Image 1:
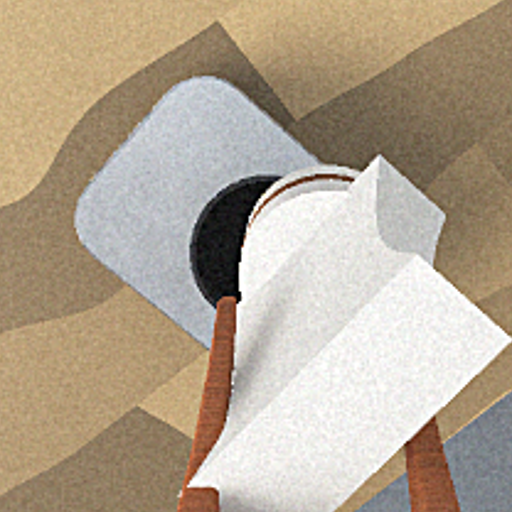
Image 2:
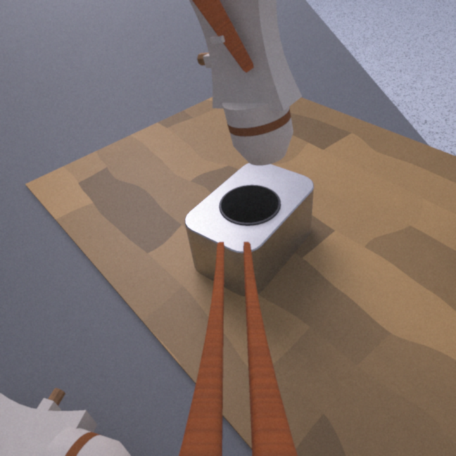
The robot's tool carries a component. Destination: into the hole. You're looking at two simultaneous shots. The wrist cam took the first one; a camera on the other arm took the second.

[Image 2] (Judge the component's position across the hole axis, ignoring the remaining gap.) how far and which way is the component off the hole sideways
11 mm right
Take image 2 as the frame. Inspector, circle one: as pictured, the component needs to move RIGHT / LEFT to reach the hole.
Left
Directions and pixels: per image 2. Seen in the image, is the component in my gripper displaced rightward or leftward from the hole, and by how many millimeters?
Rightward, 11 mm
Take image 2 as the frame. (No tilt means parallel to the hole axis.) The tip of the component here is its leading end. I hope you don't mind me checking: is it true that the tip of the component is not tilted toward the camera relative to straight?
No
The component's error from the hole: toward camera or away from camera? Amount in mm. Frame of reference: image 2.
Toward camera, 6 mm.
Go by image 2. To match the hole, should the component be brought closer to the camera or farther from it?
Farther
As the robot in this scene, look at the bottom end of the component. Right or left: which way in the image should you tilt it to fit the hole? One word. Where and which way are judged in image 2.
left
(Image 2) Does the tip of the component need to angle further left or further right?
Further left
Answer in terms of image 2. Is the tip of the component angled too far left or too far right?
Too far right
